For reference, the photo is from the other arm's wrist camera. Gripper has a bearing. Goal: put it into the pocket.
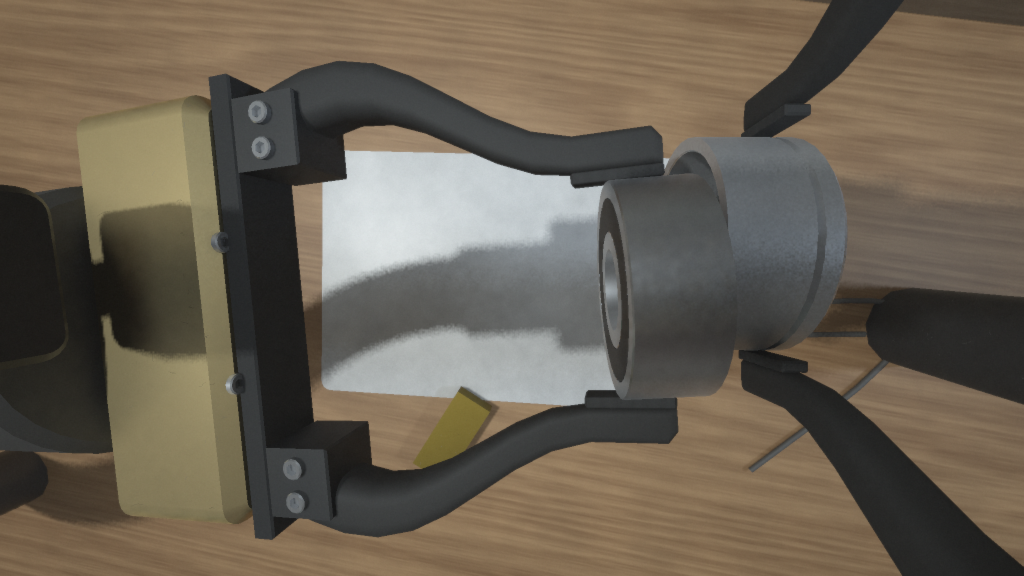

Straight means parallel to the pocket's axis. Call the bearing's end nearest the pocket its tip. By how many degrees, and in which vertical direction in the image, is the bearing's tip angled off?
5° up
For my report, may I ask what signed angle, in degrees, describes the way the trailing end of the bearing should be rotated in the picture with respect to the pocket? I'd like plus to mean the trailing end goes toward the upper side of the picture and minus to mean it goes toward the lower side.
+5°
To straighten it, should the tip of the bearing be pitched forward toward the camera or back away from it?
The tip should be pitched back away from the camera.
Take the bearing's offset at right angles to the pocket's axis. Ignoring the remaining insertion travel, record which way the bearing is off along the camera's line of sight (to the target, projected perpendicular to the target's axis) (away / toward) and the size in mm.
Toward, 20.9 mm
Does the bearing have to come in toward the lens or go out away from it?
out
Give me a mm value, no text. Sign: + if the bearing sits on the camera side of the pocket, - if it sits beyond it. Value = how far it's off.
20.9
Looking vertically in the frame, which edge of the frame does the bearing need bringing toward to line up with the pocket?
The top edge
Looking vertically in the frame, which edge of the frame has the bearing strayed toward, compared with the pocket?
The bottom edge
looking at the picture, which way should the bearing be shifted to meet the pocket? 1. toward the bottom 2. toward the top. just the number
2
